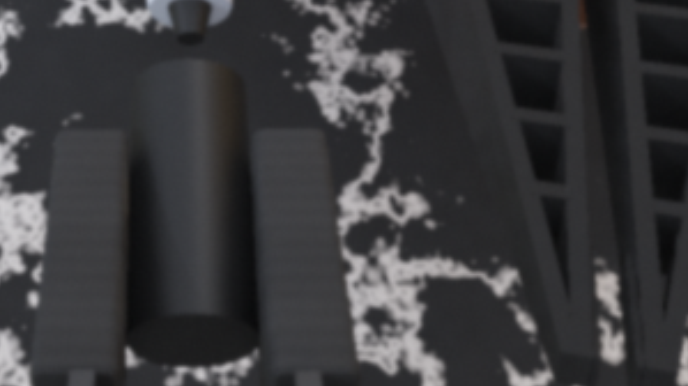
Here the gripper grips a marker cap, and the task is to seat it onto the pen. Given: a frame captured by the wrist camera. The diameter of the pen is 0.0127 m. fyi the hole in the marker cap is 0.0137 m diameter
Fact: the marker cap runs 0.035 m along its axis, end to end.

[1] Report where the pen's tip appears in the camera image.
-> [190, 38]

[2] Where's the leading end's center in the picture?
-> [188, 90]

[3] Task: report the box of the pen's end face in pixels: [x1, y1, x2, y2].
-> [176, 31, 204, 45]

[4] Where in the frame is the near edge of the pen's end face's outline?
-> [190, 31]

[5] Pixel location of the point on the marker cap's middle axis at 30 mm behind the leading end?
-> [192, 301]

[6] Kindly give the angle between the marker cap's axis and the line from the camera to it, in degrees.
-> 57°

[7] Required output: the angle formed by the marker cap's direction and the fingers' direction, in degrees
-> 16°

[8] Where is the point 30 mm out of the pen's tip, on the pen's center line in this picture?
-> [193, 253]

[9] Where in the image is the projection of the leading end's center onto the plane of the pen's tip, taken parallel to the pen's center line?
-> [187, 54]

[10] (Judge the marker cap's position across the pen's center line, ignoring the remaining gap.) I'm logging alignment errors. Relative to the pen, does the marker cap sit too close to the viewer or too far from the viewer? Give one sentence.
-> It sits too far from the viewer.

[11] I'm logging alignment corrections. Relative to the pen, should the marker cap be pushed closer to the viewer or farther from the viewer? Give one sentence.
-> It should be pushed closer to the viewer.

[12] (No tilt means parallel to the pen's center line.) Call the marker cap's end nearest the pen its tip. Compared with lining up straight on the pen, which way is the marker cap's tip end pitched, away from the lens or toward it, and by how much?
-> Away from the lens, 5°
